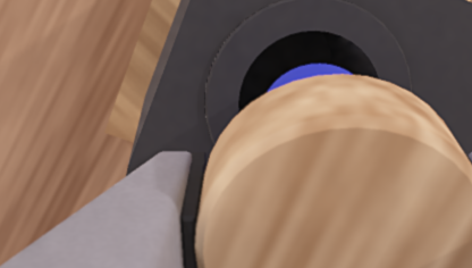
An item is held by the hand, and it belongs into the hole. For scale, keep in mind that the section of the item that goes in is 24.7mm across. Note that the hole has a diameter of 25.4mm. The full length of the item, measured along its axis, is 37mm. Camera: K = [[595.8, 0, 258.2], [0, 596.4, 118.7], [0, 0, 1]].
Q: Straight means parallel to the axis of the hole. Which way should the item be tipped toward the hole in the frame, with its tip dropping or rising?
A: dropping

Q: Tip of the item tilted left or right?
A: Right

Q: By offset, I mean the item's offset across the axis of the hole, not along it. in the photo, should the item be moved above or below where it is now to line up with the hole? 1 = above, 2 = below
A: 1

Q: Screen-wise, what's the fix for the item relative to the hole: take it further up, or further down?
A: Take it further up on the screen.

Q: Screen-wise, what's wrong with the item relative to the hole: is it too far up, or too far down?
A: It's too far down on the screen.
